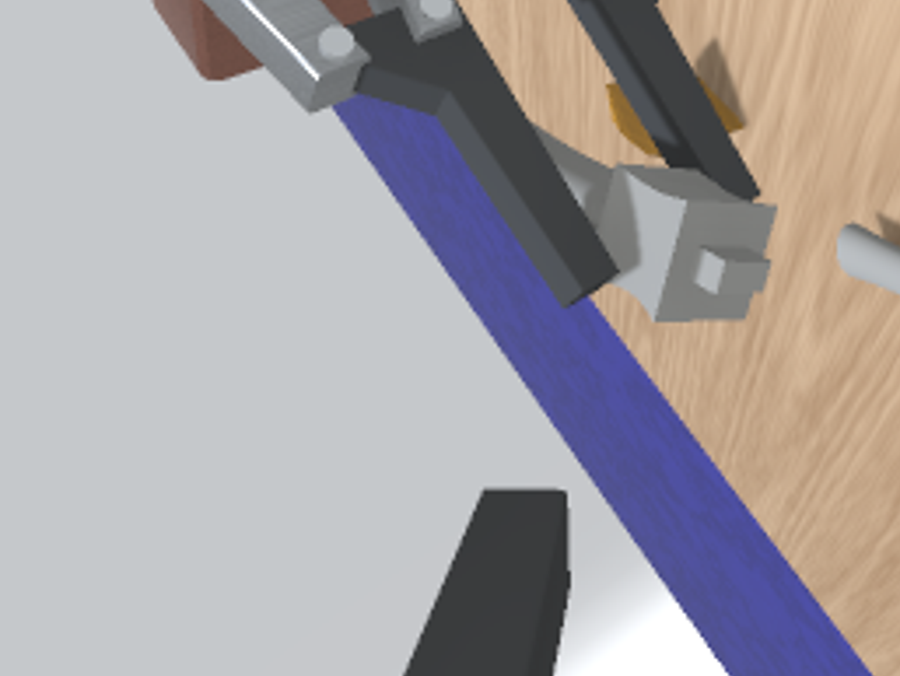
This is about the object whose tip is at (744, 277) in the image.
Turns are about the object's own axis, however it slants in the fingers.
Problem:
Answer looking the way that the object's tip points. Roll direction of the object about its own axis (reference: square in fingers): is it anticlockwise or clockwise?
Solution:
Anticlockwise
